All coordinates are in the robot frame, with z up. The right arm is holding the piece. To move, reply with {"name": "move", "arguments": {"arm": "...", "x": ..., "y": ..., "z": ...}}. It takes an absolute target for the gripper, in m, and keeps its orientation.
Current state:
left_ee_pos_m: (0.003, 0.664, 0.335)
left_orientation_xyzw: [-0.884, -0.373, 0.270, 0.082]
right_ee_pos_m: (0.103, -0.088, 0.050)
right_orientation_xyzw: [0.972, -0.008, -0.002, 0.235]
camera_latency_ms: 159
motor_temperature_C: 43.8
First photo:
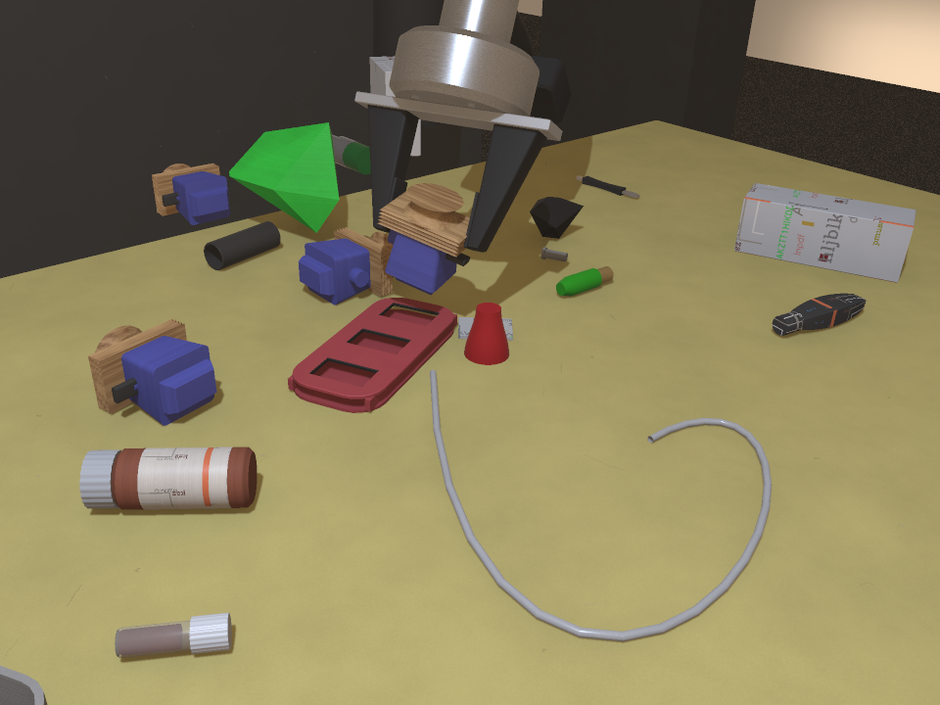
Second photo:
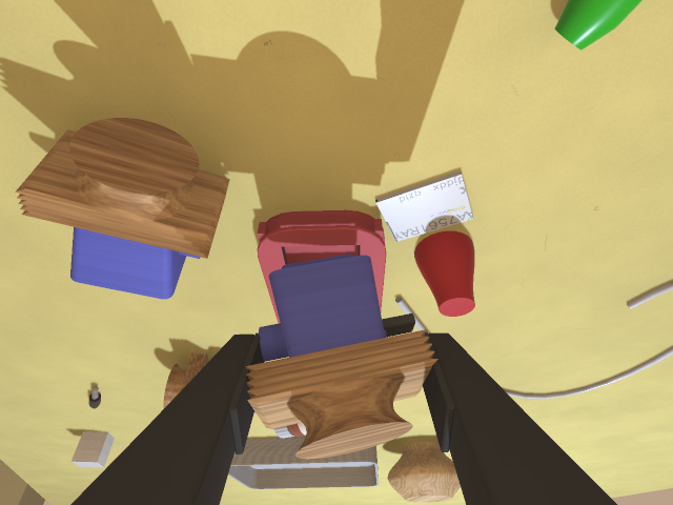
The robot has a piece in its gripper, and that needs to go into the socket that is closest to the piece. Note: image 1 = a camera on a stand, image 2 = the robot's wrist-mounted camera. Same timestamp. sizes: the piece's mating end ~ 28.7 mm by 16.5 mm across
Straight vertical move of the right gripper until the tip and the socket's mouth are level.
{"name": "move", "arguments": {"arm": "right", "x": 0.103, "y": -0.088, "z": 0.035}}

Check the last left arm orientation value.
[-0.884, -0.373, 0.270, 0.082]
